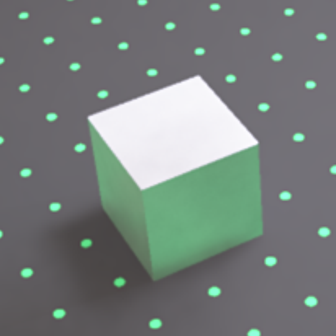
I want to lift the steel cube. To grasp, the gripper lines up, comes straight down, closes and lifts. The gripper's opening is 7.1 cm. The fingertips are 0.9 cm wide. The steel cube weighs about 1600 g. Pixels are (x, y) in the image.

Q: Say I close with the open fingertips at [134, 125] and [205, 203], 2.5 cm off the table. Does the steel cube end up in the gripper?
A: No.
